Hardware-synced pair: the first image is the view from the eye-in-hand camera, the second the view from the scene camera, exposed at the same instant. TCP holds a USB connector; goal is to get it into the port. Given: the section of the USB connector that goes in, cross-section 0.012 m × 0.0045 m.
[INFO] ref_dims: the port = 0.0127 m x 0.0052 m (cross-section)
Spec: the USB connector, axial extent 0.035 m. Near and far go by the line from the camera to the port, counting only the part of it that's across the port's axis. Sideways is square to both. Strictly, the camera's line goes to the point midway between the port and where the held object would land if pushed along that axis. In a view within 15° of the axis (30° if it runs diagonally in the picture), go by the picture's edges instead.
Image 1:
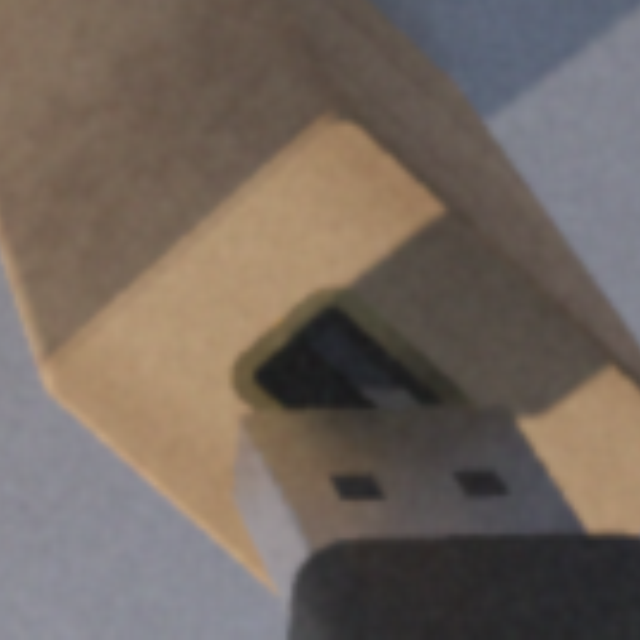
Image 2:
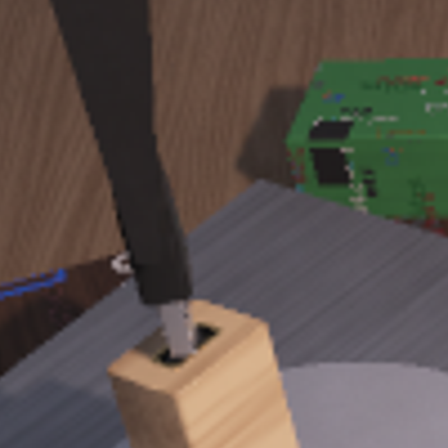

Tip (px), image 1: (368, 450)
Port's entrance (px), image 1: (383, 423)
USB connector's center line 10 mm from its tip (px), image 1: (451, 599)
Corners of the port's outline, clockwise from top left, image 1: (245, 375), (332, 299), (520, 471), (433, 544)
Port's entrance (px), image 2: (186, 345)
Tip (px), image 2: (182, 339)
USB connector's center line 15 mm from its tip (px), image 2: (163, 269)
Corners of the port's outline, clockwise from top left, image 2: (153, 359), (198, 324), (218, 331), (174, 366)
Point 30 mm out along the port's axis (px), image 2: (146, 205)
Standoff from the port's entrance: 2.2 mm
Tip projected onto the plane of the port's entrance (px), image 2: (185, 349)
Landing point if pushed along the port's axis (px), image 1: (353, 420)
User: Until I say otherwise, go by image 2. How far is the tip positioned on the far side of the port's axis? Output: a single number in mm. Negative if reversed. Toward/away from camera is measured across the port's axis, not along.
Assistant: -1.3
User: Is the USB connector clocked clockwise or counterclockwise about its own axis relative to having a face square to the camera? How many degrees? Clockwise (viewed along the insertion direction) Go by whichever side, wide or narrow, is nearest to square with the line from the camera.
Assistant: Can't tell exactly from this view: somewhere between 32° clockwise and 2° clockwise. I'd look again from closer, or from another side.
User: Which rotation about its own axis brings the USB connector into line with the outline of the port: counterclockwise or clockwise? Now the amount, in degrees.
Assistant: Clockwise, 44°
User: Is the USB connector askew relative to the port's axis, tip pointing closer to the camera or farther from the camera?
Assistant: Closer
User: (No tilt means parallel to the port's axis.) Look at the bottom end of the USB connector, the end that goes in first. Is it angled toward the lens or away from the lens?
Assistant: toward
